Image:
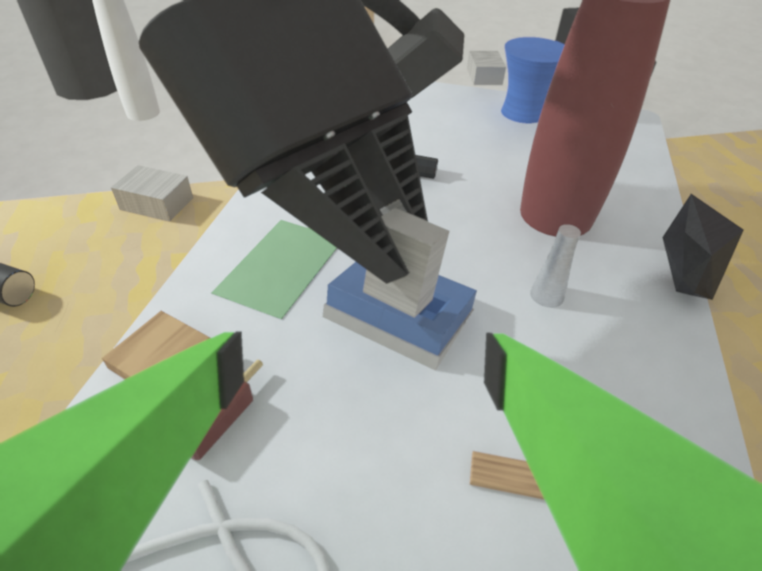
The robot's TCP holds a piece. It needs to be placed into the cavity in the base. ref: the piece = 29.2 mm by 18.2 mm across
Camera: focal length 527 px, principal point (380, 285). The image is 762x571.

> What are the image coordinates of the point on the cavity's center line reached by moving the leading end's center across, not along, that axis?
(418, 276)
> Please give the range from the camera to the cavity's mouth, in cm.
28.3 cm
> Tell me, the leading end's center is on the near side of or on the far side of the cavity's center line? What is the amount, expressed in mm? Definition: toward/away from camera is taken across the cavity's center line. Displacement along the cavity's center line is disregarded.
Near side, 20.4 mm
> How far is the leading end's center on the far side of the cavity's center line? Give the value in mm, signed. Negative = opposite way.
-20.4
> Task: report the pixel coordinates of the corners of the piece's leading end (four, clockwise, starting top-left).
(362, 292), (382, 276), (432, 300), (414, 318)
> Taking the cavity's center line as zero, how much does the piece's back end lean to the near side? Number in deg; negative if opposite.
-1
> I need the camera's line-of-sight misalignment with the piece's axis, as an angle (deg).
54°
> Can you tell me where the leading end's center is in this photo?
(397, 296)
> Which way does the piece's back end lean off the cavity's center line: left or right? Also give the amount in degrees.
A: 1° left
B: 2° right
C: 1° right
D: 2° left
B
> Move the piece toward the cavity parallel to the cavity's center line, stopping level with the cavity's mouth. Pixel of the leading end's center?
(394, 318)
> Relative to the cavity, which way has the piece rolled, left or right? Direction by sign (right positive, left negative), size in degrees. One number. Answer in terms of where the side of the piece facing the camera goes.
-2
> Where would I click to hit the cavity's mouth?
(414, 297)
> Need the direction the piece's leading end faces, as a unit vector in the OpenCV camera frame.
[-0.15, 0.80, 0.58]
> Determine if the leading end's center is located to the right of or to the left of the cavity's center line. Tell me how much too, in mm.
Left, 8.6 mm
